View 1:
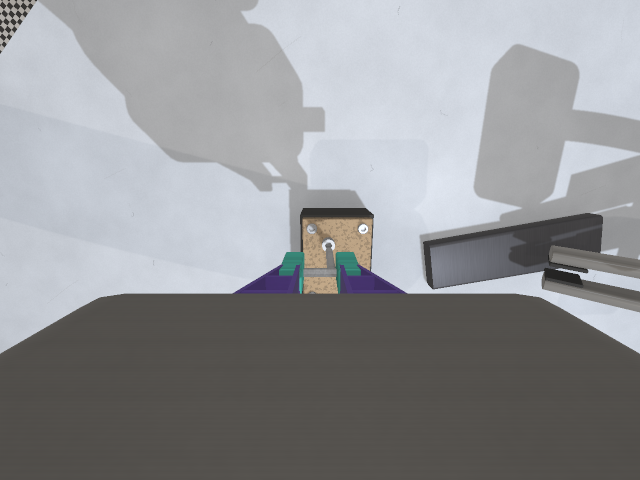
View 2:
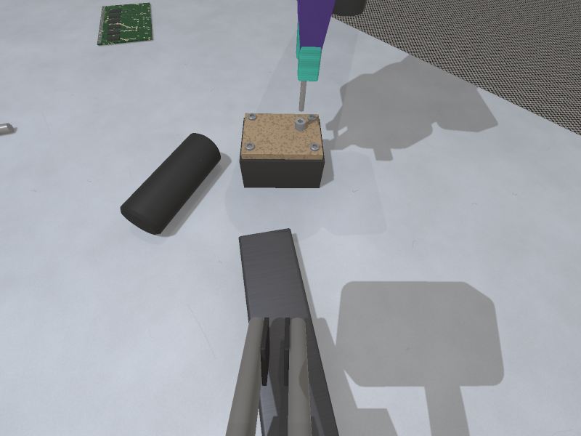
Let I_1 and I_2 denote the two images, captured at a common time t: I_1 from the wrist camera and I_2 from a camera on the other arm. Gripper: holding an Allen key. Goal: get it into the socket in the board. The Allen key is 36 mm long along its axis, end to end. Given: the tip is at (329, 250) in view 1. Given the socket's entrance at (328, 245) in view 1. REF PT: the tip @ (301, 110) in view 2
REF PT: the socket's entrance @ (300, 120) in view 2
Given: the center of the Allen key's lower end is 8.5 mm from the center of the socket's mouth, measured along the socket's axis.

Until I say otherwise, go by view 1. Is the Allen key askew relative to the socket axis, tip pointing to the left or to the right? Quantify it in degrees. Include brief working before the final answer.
Tip at (329, 250)
30 mm back along its center line: (331, 269)
If it were straight, that would be at (331, 269)
The difference has a component of 0.1 px to the right
At about 2.28 px/mm, that's 0.1 / 2.28 = 0.0 mm
Its tail end leans asin(0.0 / 30) = 0° that way
Answer: 0°
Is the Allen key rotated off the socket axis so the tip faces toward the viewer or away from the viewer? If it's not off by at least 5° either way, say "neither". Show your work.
Tip at (329, 250)
30 mm back along its center line: (331, 269)
If it were straight, that would be at (331, 269)
The difference has a component of 0.2 px toward the viewer
At about 2.14 px/mm, that's 0.2 / 2.14 = 0.1 mm
Its tail end leans asin(0.1 / 30) = 0° that way
Answer: neither
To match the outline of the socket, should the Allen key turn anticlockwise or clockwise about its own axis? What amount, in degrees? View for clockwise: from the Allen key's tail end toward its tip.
Hard to tell from this view: probably between 31° clockwise and 6° anticlockwise. I'd look again from closer, or from another side.
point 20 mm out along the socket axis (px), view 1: (329, 256)
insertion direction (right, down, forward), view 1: [0.00, -0.25, 0.97]
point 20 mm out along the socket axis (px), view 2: (302, 94)
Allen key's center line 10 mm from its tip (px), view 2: (302, 96)
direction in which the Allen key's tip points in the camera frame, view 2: [-0.04, 0.52, 0.86]
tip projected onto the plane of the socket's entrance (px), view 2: (300, 120)
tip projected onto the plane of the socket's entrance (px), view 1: (328, 245)
